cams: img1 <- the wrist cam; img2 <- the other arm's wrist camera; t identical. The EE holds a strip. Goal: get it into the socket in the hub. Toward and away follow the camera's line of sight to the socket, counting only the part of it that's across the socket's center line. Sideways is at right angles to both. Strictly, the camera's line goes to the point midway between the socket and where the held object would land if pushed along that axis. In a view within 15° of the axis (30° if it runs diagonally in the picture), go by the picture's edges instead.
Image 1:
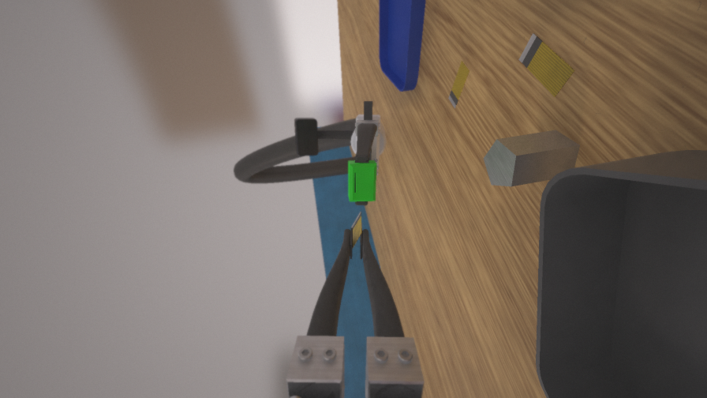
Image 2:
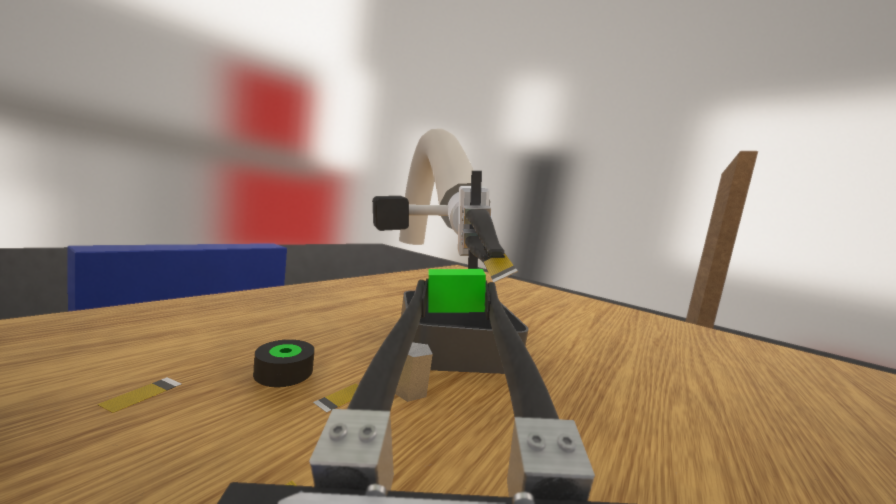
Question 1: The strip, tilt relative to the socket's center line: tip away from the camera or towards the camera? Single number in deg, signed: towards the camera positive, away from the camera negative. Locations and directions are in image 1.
-1
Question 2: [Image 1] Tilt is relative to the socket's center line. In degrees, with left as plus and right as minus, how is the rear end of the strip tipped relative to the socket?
+5°
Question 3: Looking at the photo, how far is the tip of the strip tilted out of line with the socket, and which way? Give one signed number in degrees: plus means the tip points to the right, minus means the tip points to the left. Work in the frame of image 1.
5°
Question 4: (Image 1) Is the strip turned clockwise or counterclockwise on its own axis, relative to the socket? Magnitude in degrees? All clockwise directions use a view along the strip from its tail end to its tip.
28° clockwise
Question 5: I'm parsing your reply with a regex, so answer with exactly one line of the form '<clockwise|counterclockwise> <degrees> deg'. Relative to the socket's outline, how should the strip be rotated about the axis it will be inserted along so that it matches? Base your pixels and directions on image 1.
counterclockwise 28 deg
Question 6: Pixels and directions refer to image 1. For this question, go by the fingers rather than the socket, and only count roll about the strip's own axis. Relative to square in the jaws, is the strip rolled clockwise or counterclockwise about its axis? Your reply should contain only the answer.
clockwise
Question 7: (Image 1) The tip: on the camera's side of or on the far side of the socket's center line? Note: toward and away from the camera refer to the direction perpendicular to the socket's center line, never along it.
far side
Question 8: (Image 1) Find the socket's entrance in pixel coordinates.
(355, 182)
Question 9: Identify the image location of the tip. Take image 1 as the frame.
(356, 219)
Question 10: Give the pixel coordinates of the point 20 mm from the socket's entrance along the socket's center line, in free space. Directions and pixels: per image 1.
(357, 190)
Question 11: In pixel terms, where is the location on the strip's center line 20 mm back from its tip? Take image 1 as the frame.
(356, 229)
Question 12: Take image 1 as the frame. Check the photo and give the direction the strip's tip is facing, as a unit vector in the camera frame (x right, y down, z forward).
[0.01, -0.34, 0.94]
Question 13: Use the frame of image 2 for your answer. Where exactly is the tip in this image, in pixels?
(505, 276)
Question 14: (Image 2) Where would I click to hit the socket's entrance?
(453, 275)
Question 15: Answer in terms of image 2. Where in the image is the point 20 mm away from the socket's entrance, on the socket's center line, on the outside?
(451, 267)
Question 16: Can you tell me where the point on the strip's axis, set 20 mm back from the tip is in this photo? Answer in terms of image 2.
(499, 266)
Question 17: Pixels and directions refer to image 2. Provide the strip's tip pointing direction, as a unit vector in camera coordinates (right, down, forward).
[0.05, 0.29, -0.95]
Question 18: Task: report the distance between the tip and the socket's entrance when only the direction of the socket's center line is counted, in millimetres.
0.5
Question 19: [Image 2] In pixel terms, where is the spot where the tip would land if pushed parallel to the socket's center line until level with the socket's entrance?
(505, 277)
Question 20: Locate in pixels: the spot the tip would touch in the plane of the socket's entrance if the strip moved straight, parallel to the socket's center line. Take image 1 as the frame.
(356, 218)
